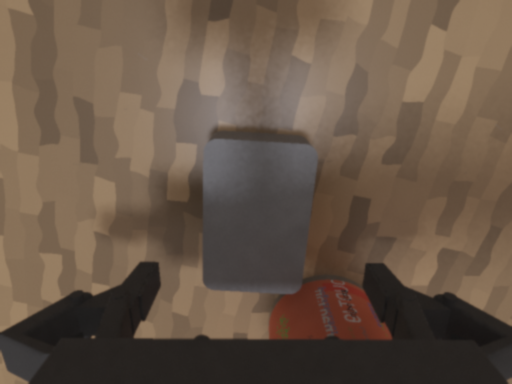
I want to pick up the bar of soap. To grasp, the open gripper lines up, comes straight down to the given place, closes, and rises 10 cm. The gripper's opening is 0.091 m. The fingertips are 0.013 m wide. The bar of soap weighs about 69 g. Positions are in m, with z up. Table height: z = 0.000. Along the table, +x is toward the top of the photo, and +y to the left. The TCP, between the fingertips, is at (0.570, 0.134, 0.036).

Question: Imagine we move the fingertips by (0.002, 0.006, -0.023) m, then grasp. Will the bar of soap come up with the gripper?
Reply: Yes.

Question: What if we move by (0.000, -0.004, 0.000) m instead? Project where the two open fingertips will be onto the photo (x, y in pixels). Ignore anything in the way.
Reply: (169, 273) and (372, 274)

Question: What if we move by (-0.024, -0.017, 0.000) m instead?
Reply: (201, 318) and (393, 319)

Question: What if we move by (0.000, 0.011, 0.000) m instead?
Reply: (134, 273) and (338, 274)

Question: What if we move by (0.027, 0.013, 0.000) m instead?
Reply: (123, 219) and (340, 220)

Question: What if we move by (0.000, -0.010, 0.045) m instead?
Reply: (151, 353) and (437, 355)

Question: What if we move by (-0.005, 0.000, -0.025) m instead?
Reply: (175, 253) and (348, 254)
